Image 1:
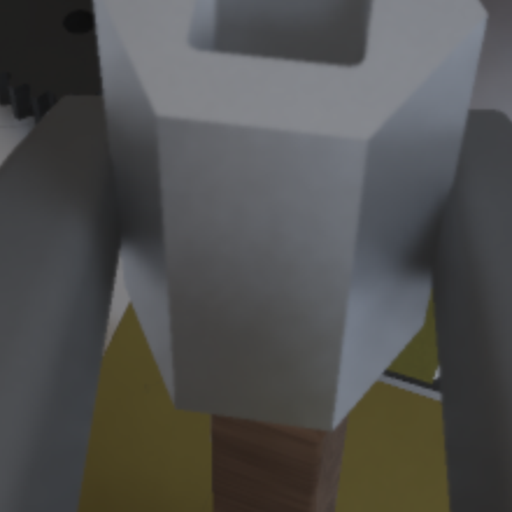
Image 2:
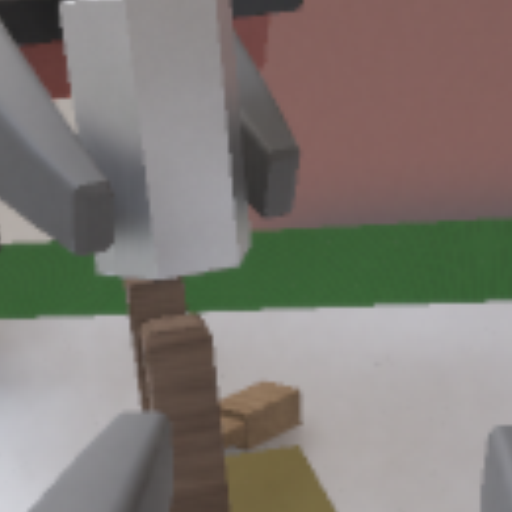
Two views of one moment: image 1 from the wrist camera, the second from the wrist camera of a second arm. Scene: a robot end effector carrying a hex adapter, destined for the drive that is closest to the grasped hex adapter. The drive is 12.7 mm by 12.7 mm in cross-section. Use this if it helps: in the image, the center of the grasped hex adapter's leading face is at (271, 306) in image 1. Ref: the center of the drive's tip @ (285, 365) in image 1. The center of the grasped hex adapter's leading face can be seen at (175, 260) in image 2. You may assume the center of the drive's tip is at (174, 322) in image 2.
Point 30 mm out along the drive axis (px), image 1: (295, 201)
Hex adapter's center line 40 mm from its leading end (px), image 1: (283, 37)
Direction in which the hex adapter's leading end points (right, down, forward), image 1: [0.05, 0.56, 0.82]
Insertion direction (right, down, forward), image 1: [0.05, 0.56, 0.82]
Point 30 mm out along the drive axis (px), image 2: (155, 157)
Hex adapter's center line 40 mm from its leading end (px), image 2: (149, 24)
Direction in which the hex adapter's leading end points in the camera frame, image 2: [0.09, 0.89, 0.44]
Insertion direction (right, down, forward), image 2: [0.09, 0.89, 0.44]
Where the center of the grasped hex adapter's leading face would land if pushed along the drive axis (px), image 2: (182, 321)
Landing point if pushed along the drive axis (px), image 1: (269, 363)
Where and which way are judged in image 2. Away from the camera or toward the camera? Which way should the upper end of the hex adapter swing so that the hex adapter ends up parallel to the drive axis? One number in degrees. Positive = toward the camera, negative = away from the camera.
0
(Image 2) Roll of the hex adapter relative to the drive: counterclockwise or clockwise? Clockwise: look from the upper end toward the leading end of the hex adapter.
Counterclockwise
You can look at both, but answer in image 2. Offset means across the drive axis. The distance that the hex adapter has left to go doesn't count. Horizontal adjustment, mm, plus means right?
-2 mm
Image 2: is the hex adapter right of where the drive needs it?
yes
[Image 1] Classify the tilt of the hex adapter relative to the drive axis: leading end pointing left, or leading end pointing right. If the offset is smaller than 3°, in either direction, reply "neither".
neither
